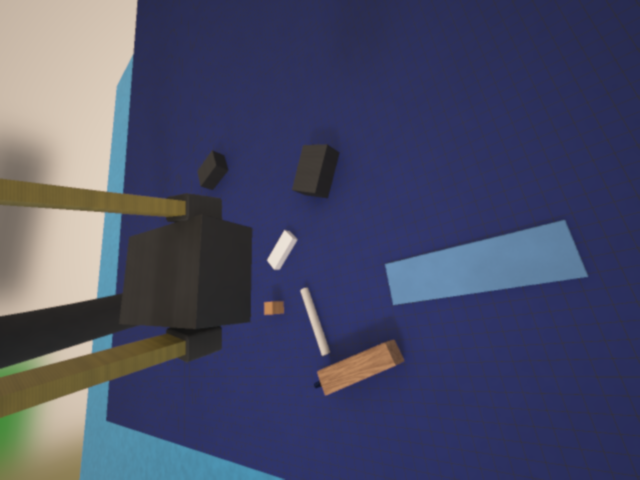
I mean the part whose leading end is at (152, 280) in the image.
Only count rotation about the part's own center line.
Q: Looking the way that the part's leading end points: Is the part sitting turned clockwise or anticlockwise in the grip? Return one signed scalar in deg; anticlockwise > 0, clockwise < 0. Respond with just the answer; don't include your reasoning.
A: -9
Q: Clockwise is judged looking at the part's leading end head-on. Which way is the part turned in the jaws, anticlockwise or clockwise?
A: anticlockwise
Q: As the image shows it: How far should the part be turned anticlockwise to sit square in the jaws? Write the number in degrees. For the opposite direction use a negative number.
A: +9
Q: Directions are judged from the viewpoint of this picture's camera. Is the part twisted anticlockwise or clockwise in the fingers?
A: clockwise
